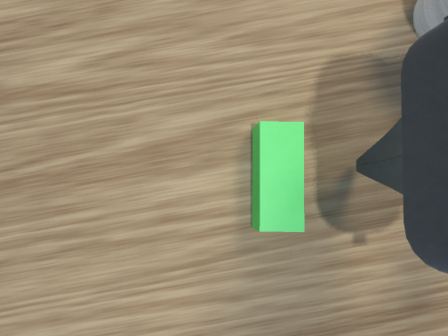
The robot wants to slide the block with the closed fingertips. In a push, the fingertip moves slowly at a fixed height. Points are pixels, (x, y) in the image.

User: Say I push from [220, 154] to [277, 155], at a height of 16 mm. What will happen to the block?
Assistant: It slides, and turns clockwise by about 20° (seen from above).
